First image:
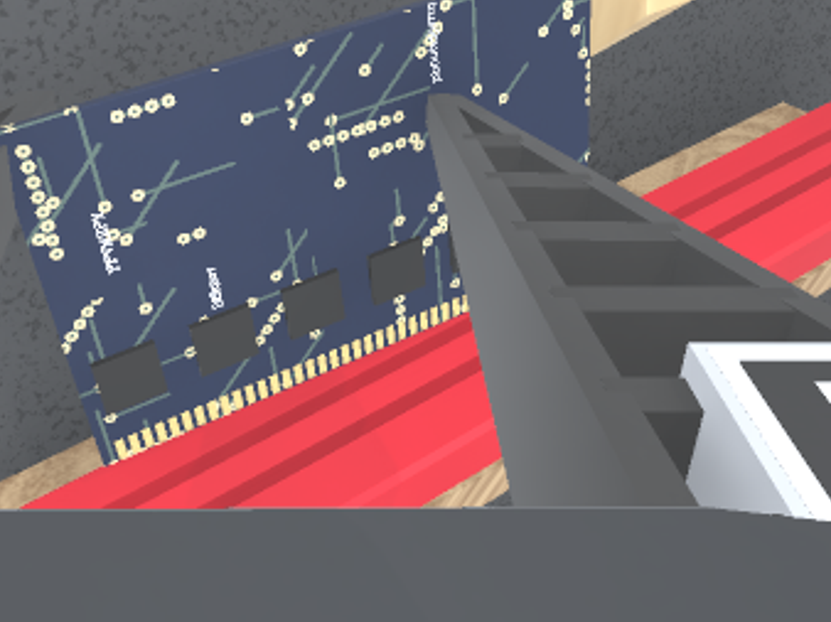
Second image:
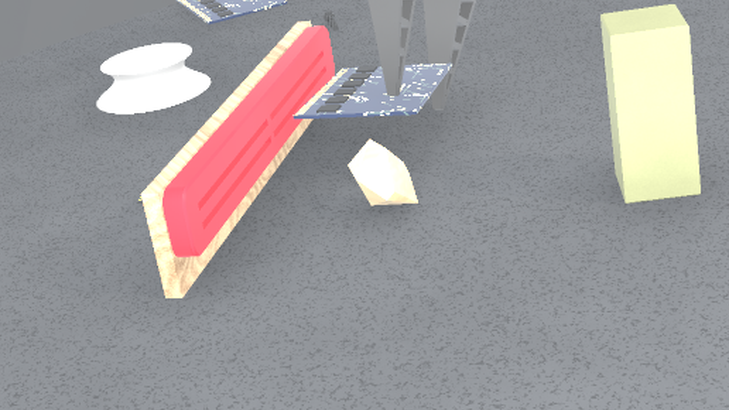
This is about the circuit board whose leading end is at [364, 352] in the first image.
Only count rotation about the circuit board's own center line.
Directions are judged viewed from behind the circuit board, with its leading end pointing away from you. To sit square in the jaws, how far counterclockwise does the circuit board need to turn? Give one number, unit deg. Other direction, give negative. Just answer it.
-23

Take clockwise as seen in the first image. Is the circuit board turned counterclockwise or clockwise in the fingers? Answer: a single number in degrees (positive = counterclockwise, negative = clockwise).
23

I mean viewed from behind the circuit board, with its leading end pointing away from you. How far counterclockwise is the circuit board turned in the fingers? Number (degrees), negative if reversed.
23

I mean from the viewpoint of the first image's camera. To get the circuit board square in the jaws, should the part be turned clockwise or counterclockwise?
Clockwise
